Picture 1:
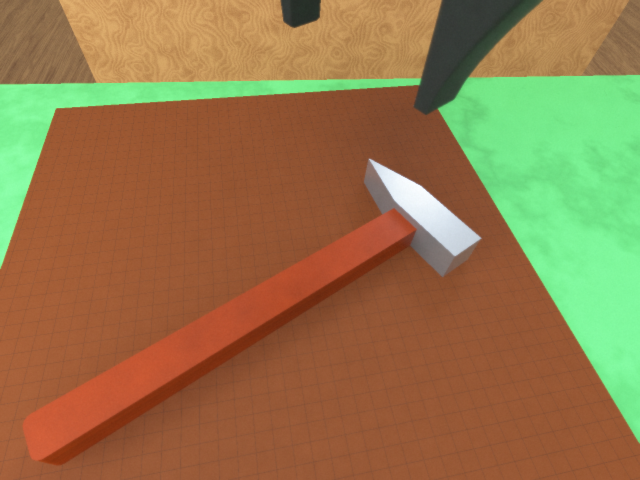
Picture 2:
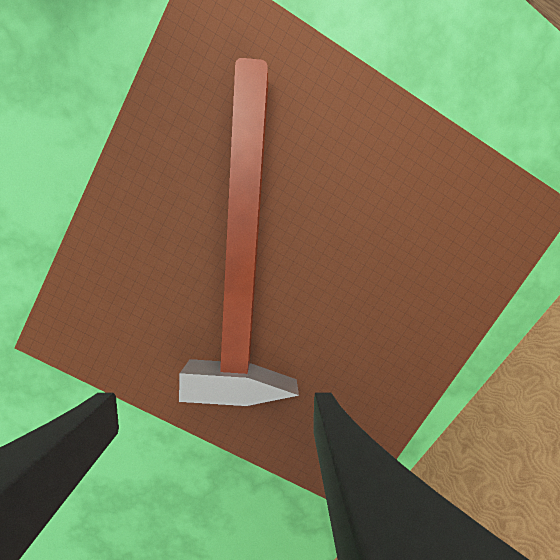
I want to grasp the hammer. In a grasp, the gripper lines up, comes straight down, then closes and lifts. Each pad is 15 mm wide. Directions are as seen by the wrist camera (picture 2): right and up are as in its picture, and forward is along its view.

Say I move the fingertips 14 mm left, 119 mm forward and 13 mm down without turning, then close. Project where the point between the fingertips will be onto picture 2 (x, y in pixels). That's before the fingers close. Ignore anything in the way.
(234, 352)

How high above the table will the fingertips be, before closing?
21 mm

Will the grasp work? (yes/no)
no

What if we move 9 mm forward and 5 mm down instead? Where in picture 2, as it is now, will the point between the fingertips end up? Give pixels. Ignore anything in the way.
(222, 413)

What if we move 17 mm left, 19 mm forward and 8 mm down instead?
(185, 409)

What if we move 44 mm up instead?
(216, 282)

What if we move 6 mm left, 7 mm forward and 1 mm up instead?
(205, 398)
